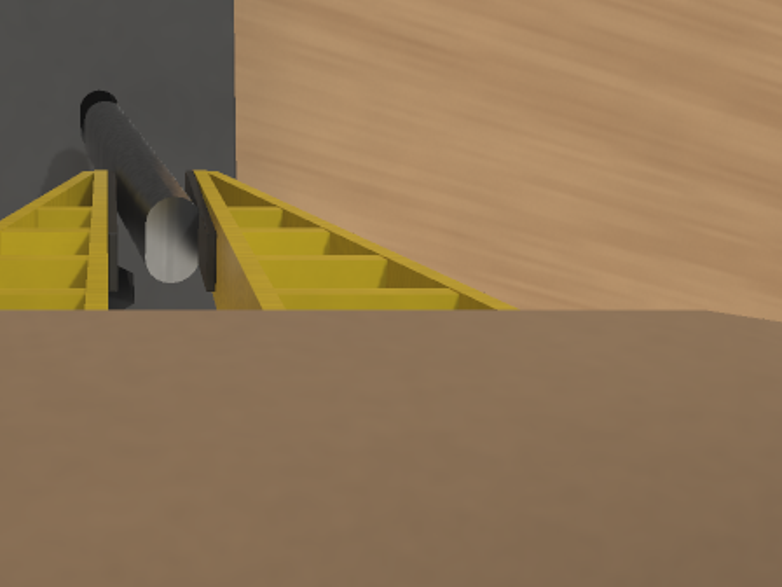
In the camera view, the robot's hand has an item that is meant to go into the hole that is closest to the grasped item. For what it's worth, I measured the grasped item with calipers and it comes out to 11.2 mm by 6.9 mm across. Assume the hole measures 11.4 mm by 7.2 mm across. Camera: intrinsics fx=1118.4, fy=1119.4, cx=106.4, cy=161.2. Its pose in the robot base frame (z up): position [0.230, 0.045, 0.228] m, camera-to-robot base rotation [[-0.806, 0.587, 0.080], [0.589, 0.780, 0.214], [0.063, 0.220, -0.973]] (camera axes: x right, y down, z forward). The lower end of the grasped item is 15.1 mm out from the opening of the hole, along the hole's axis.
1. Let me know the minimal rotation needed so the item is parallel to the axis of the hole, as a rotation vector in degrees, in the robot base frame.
[5, 3, 0]
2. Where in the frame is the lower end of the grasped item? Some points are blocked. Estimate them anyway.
(104, 133)
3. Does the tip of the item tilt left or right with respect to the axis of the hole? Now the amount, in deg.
5 degrees left
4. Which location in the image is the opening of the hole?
(100, 121)
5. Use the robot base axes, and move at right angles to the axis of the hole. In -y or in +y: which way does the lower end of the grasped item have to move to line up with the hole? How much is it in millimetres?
0.6 mm +y
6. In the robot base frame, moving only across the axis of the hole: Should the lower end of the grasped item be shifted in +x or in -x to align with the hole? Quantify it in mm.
0.4 mm +x
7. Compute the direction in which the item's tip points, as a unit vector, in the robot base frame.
[0.05, -0.09, -0.99]
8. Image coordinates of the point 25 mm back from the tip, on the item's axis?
(130, 173)
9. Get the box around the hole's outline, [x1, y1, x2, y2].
[79, 90, 119, 151]
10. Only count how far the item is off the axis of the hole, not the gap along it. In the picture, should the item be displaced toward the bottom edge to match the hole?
Yes
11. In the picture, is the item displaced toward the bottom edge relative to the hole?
No
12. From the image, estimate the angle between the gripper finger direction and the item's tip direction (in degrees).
10
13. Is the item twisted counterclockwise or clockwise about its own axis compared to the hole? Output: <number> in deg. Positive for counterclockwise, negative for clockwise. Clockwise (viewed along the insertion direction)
-2
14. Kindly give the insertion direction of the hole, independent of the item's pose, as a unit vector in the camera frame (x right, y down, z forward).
[-0.06, -0.22, 0.97]
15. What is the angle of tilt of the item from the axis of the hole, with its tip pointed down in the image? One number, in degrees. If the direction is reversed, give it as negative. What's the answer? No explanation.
-3
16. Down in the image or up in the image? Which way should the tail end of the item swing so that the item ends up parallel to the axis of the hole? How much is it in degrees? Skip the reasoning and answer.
3 degrees up
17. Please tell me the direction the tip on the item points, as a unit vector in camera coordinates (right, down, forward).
[-0.15, -0.26, 0.95]
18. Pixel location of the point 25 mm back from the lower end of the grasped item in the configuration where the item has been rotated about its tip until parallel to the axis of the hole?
(115, 166)
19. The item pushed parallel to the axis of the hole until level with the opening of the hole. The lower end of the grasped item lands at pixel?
(99, 117)
